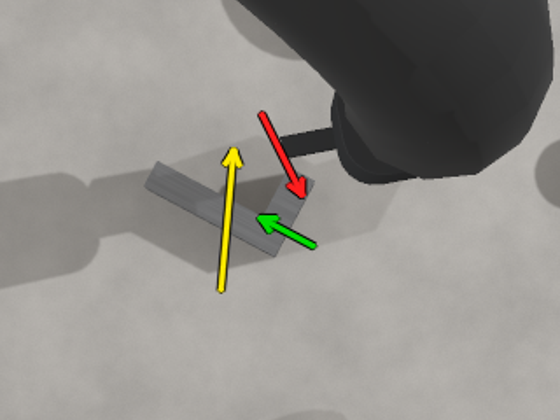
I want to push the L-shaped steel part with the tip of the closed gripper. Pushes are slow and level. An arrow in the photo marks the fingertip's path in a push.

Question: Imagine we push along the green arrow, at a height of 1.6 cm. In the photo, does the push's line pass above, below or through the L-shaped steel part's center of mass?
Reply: Through it

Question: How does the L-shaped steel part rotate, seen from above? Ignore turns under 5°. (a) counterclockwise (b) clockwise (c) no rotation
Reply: c
